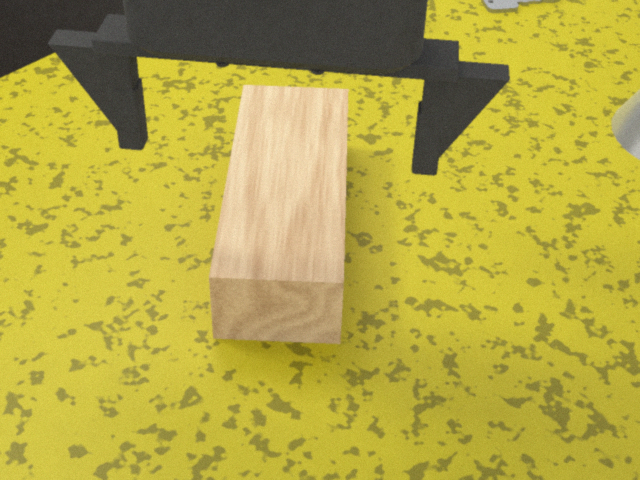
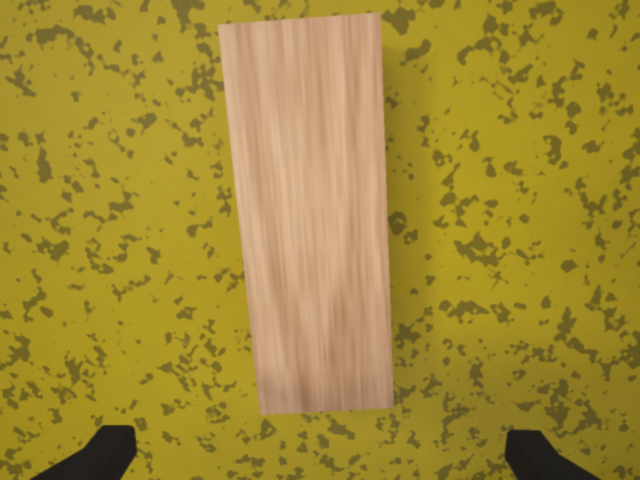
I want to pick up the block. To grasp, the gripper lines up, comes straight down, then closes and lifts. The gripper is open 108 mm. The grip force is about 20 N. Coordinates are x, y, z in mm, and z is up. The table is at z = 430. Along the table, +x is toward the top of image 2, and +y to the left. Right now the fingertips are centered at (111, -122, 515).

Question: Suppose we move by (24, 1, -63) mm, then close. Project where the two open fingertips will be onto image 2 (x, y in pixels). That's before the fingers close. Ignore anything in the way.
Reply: (195, 292) and (443, 295)

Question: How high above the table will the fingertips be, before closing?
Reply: 21 mm

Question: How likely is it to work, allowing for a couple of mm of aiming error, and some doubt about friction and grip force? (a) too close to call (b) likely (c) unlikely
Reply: b
